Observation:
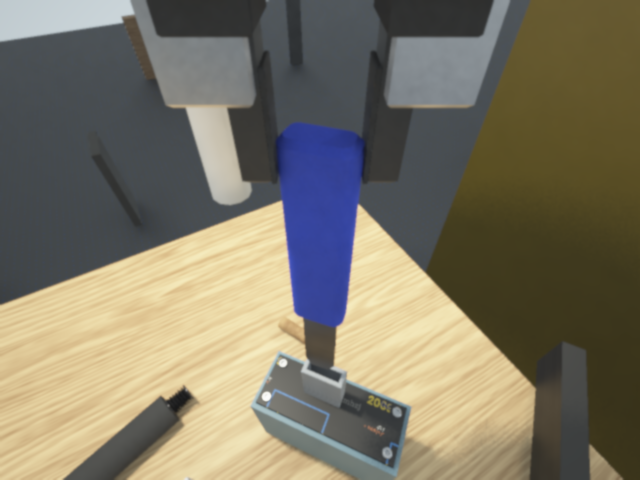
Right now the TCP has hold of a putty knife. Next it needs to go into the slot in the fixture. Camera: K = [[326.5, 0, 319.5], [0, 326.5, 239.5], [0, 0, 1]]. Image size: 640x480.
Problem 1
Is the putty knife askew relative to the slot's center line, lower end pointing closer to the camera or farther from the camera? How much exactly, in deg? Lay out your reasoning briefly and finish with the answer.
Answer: If it were straight, the putty knife would be seen about 20° from end-on
It's seen about 23° from end-on
Its back end leans 23 - 20 = 3° farther from the camera, so its lower end points closer to the camera
Final answer: closer, 3 degrees

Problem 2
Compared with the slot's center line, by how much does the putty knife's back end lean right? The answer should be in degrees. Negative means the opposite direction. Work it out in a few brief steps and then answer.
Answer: Lower end at (320, 366)
50 mm back along its center line: (320, 321)
If it were straight, that would be at (318, 325)
The difference has a component of 1.4 px right
At about 2.16 px/mm, that's 1.4 / 2.16 = 0.6 mm
Its back end leans asin(0.6 / 50) = 1° that way, so its lower end points left
Final answer: 1

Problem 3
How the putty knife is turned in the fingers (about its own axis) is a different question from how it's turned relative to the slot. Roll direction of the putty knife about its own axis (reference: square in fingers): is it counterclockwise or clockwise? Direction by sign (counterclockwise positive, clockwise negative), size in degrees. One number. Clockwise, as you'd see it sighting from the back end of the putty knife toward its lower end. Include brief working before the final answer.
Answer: Across its lower end, its midline runs from (311, 363) to (328, 369)
Square in the fingers, that would run from (311, 366) to (328, 366)
So it's rolled about 19° clockwise
Final answer: -19

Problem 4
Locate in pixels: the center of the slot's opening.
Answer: (324, 371)

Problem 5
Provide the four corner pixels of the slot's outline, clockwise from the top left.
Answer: (310, 360), (342, 373), (338, 382), (306, 368)

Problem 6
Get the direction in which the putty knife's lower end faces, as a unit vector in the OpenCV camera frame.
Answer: [0.00, 0.69, 0.72]

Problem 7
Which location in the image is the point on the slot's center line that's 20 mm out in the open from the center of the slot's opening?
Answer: (324, 357)

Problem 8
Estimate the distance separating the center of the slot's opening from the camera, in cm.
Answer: 20.5 cm

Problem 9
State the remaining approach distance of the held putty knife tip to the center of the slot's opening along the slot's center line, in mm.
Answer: 4.4 mm

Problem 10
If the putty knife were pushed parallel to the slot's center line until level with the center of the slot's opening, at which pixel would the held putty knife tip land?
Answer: (320, 369)

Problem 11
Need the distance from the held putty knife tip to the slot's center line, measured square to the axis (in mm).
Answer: 2.7 mm
